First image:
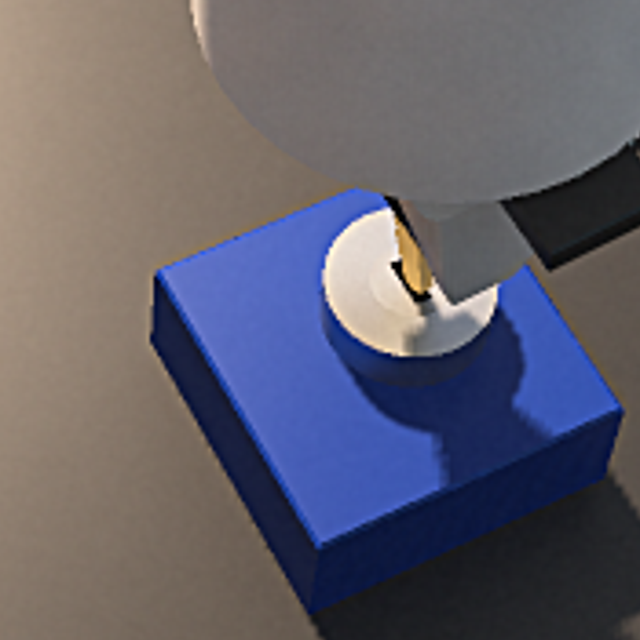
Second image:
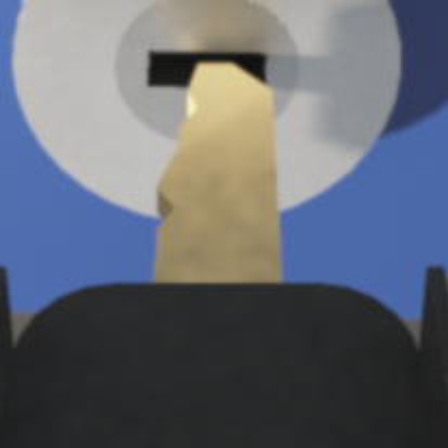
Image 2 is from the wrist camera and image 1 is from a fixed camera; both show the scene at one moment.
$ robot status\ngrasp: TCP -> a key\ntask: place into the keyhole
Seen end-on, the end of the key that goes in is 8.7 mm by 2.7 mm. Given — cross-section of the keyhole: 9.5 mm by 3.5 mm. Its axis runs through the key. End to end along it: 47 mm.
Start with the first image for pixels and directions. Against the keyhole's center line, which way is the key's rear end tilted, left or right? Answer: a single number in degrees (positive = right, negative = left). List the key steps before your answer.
Tip at (414, 279)
10 mm back along its center line: (413, 252)
If it were straight, that would be at (420, 249)
The difference has a component of 5.8 px left
At about 5.77 px/mm, that's 5.8 / 5.77 = 1.0 mm
Its rear end leans asin(1.0 / 10) = 6° that way, so its tip points right
Answer: -6
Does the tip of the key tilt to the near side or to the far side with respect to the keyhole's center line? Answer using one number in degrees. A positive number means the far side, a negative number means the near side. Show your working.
If it were straight, the key would be seen about 32° from end-on
It's seen about 27° from end-on
Its rear end leans 32 - 27 = 5° to the near side, so its tip points to the far side
Answer: 5
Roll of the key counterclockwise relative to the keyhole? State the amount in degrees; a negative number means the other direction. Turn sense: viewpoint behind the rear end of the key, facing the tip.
1
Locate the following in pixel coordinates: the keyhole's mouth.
(411, 280)
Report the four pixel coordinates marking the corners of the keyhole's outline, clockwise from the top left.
(389, 263), (406, 256), (432, 297), (415, 305)
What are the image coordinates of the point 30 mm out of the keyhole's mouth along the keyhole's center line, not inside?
(427, 189)
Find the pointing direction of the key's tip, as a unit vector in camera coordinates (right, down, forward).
[0.07, 0.56, 0.83]
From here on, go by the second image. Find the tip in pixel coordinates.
(215, 77)
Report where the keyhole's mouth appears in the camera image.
(207, 69)
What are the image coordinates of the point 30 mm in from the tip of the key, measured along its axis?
(216, 410)
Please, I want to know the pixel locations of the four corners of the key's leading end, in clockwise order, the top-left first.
(198, 64), (232, 64), (231, 90), (198, 90)
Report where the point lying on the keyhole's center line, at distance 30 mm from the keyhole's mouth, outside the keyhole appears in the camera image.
(204, 350)
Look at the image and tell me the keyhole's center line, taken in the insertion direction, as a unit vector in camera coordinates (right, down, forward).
[0.00, -0.44, 0.90]
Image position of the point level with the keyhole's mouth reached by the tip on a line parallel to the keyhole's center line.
(215, 67)
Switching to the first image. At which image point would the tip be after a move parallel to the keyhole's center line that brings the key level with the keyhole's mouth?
(413, 283)
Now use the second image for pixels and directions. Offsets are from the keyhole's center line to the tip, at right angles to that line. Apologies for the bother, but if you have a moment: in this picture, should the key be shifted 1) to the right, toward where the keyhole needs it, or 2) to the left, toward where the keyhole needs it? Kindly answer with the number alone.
2
